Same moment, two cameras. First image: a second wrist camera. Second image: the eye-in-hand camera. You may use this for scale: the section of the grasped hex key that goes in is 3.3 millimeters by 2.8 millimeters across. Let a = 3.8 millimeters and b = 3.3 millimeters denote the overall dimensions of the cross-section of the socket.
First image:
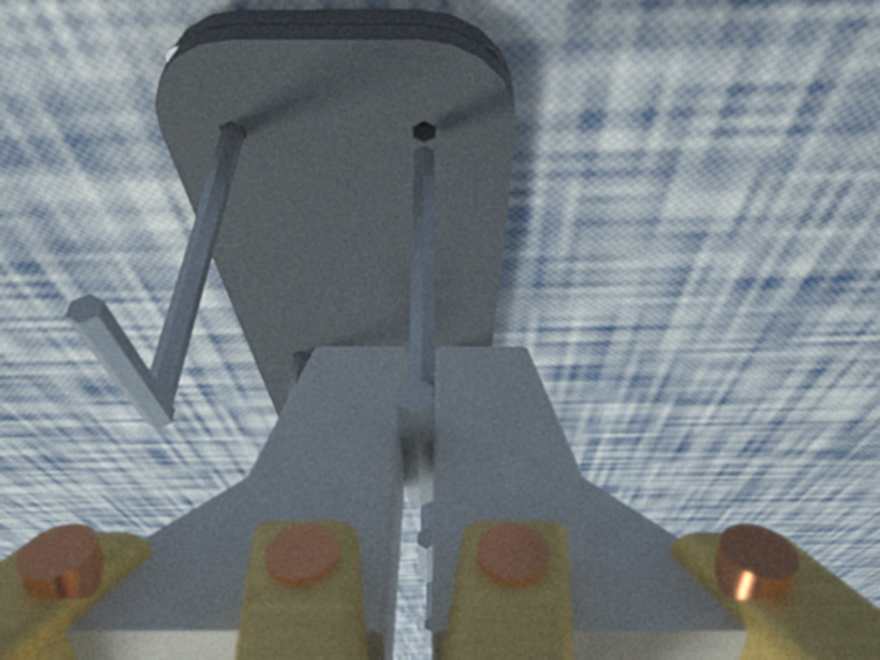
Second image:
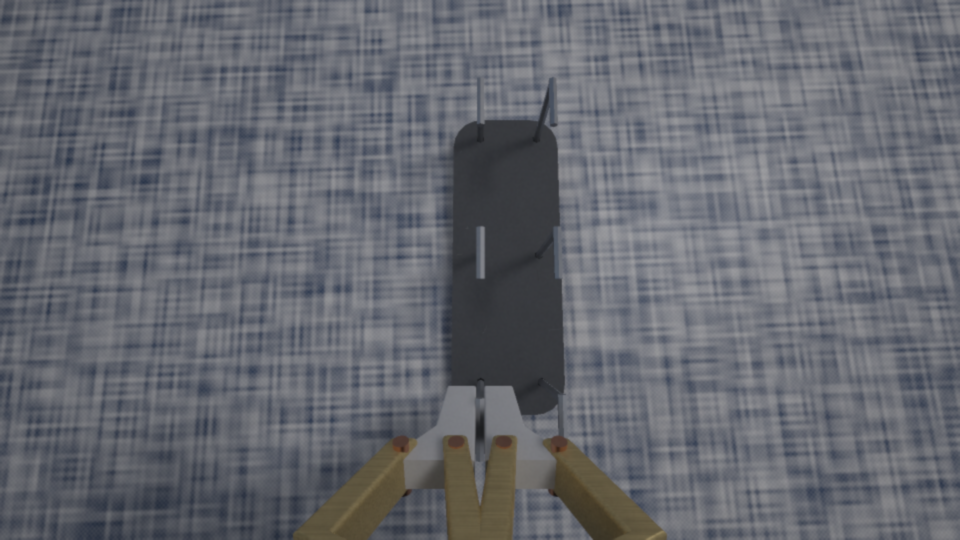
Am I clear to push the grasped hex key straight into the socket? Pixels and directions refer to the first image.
Yes. It's lined up and straight, so push it straight in.
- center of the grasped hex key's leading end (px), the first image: (424, 153)
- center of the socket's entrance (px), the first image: (424, 132)
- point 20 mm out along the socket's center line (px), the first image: (422, 231)
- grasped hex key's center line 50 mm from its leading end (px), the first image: (420, 487)
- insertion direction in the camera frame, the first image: [0.00, -0.81, 0.58]
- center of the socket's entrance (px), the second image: (480, 382)
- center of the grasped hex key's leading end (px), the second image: (480, 383)
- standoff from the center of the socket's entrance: 5 mm
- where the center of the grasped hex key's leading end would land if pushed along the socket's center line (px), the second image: (480, 382)
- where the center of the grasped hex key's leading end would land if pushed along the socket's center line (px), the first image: (424, 132)
